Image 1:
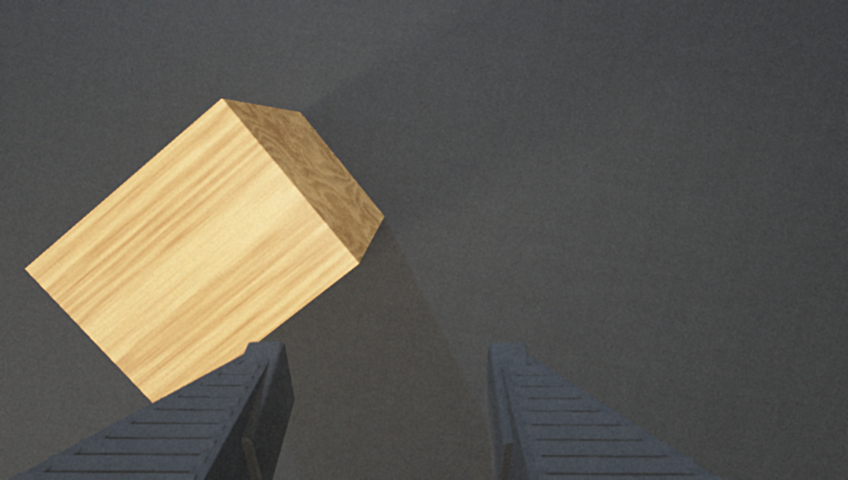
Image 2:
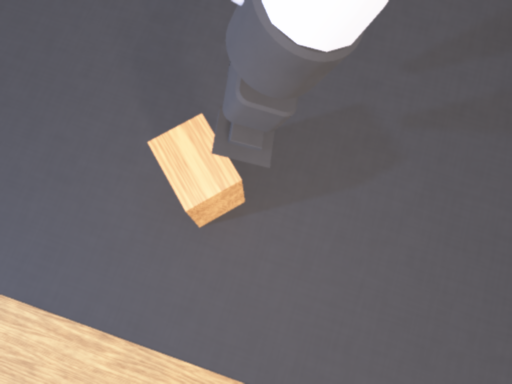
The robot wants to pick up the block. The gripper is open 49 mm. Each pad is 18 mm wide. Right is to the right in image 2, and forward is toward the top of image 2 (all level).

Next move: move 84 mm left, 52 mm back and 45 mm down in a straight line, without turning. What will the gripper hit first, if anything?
The block
